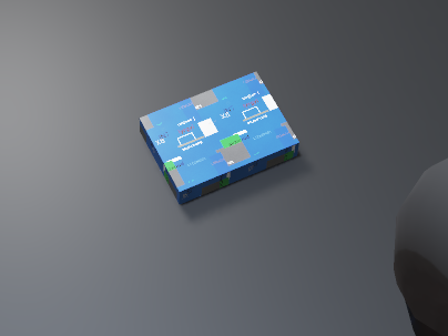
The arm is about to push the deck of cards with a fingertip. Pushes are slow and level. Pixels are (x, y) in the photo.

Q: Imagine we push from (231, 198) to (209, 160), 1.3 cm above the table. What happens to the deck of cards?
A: It slides, and turns clockwise by about 10° (seen from above).
